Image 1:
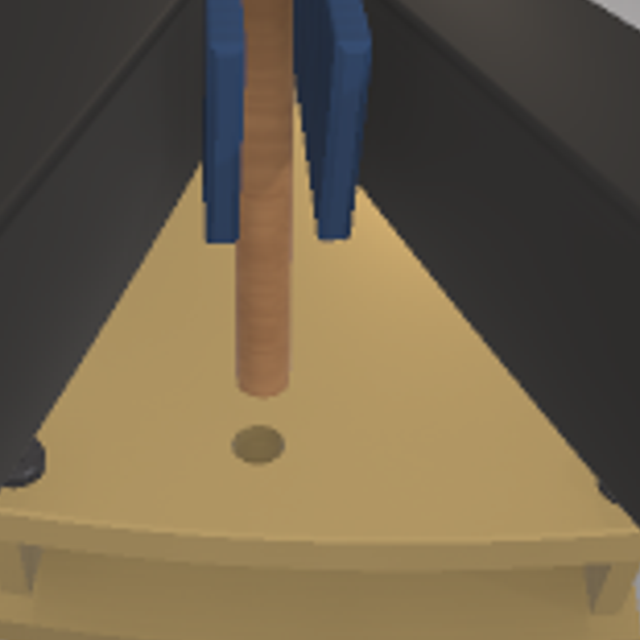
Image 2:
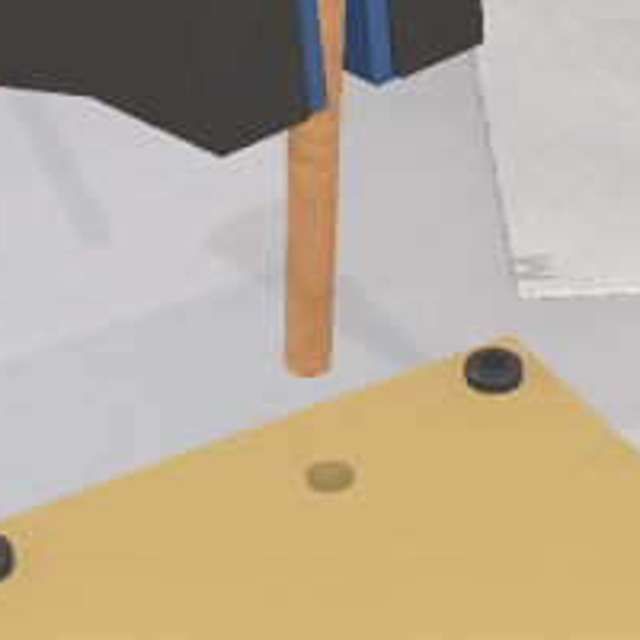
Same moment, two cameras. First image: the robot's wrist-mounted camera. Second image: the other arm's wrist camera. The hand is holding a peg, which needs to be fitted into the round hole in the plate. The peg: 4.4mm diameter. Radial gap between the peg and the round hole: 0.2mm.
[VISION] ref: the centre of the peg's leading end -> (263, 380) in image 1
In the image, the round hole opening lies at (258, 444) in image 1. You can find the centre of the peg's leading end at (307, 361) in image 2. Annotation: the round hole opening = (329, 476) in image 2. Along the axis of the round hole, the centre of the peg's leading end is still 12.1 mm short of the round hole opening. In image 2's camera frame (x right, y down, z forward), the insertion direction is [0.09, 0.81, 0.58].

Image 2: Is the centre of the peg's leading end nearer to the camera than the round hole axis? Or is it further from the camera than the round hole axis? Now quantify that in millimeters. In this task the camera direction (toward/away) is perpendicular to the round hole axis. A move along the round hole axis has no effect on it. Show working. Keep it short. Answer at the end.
Image 2: leading end at (307, 361), round hole at (329, 476)
Image 1: leading end at (263, 380), round hole at (258, 444)
Let g be the gap along the axis, d the offset away from image 2's camera, and s the offset to the right in image 2
s ≈ -1.5 mm
In image 2 it looks 10.5 mm out along the axis: 0.76 g + 0.65 d = 10.5
In image 1 it looks 5.5 mm out along the axis: 0.62 g - 0.68 d + 0.39 s = 5.5
Solving: g = 12.1 mm, d = 2.0 mm
So: 2.0 mm further
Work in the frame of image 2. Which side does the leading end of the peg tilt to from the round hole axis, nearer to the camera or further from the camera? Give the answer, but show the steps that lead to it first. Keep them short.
Leading end at (307, 361)
20 mm back along its center line: (312, 184)
If it were straight, that would be at (297, 173)
The difference has a component of 10.5 px nearer to the camera
At about 6.23 px/mm, that's 10.5 / 6.23 = 1.7 mm
Its top leans asin(1.7 / 20) = 5° that way, so its leading end points further from the camera
So: Further
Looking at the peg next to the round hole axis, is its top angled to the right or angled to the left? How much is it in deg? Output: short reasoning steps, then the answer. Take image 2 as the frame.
Leading end at (307, 361)
20 mm back along its center line: (312, 184)
If it were straight, that would be at (297, 173)
The difference has a component of 14.4 px to the right
At about 11.84 px/mm, that's 14.4 / 11.84 = 1.2 mm
Its top leans asin(1.2 / 20) = 3° that way, so its leading end points to the left
So: 3° right
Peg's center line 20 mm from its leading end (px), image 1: (263, 184)
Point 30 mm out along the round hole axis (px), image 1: (262, 200)
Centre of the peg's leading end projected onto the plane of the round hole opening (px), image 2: (313, 463)
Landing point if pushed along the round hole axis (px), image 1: (261, 465)
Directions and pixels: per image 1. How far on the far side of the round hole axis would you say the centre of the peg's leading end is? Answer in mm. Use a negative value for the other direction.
-2.5
